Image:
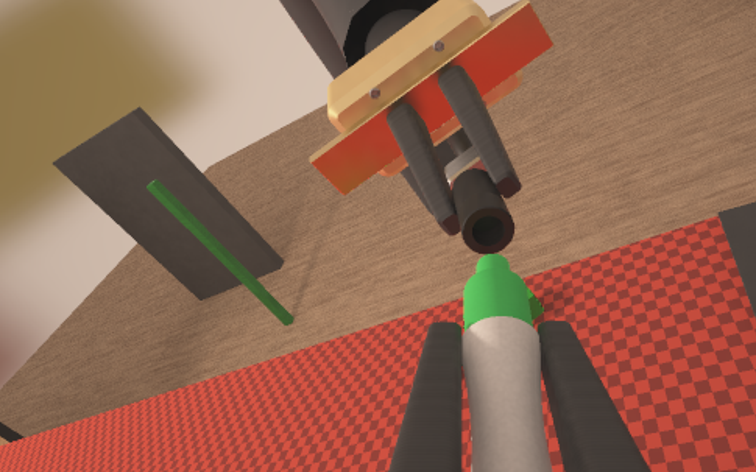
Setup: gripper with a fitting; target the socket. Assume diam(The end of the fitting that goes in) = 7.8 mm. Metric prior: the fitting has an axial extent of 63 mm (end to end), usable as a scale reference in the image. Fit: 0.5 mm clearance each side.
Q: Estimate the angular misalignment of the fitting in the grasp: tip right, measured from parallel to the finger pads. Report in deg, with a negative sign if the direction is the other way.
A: 0

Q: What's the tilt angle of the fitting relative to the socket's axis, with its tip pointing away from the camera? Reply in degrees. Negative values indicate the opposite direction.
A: -7

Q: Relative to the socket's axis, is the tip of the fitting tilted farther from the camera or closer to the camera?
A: closer

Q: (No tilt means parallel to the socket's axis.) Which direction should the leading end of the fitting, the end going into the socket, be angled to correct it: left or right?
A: left
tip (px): [492, 266]
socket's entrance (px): [488, 231]
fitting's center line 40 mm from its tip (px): [506, 418]
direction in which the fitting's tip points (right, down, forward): [0.02, -0.45, 0.89]
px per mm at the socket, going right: 3.7
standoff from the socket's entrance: 18.9 mm
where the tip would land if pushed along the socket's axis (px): [482, 231]
